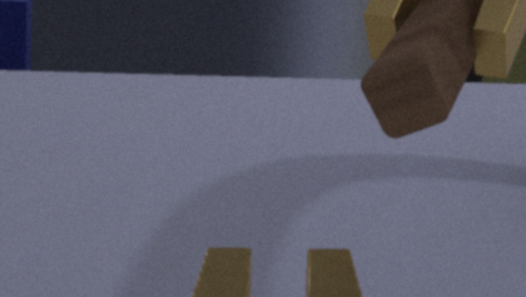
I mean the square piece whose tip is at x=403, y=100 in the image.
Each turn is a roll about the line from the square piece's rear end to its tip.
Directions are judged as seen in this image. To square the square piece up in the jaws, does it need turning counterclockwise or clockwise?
Clockwise
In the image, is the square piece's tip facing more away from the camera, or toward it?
Toward
